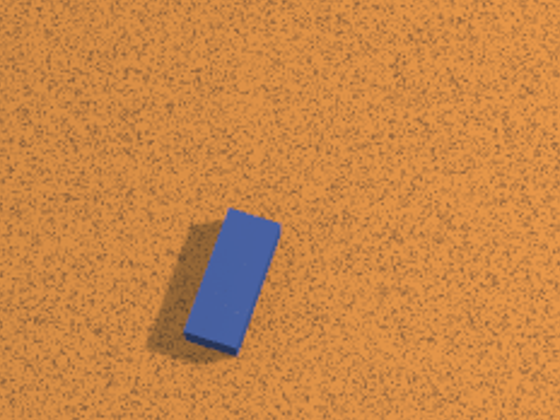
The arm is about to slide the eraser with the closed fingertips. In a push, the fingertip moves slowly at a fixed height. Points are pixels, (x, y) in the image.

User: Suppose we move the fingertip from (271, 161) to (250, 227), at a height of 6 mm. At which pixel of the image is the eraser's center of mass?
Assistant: (233, 282)

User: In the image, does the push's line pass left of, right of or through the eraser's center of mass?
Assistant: Through it

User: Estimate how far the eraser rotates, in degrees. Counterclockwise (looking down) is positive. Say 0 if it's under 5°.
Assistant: 0
